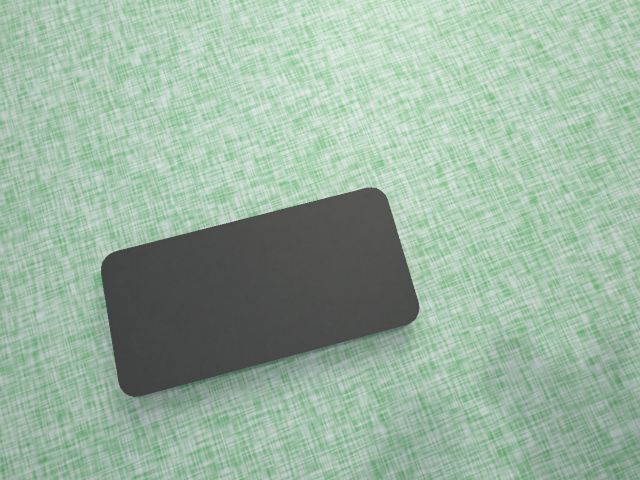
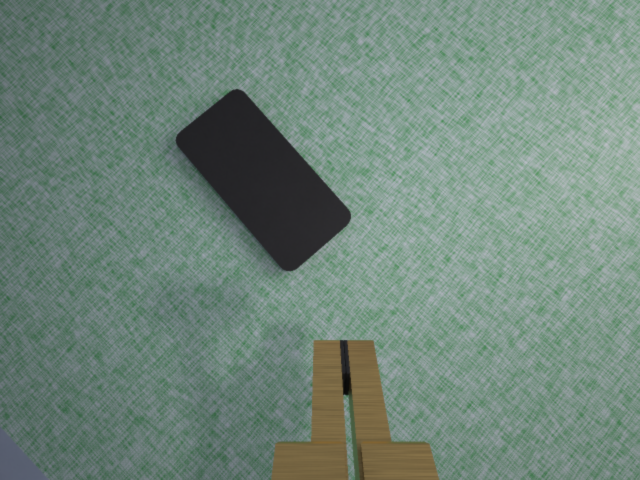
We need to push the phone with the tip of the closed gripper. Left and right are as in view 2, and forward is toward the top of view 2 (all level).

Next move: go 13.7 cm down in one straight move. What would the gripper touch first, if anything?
The table
